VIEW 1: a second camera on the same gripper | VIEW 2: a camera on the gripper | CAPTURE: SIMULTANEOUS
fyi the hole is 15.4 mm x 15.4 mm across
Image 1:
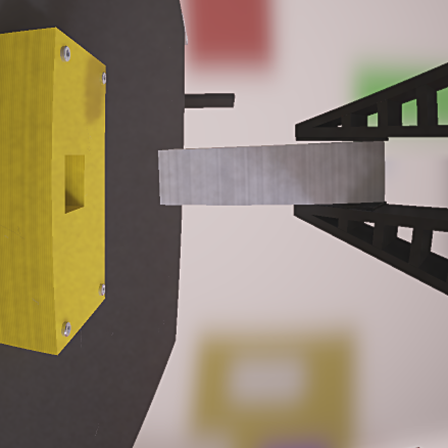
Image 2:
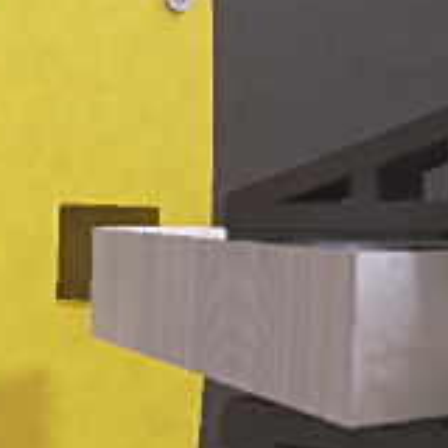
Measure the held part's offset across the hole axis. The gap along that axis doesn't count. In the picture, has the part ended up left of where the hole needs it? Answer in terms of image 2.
Yes
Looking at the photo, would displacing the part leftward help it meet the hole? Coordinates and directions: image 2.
No
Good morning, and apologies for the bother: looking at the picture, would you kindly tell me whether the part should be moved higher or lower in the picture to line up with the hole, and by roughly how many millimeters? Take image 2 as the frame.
Higher, by 2.5 mm
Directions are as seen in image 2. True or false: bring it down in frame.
False
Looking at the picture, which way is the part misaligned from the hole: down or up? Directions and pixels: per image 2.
Down
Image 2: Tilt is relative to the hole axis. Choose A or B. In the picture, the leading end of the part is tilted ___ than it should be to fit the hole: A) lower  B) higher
B
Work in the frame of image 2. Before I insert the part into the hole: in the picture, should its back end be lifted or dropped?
Lifted
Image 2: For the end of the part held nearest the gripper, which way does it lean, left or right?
right
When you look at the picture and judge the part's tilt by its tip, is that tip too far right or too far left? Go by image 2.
The tip is too far left.
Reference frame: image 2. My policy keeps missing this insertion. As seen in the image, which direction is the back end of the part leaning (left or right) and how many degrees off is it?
Right, 12 degrees
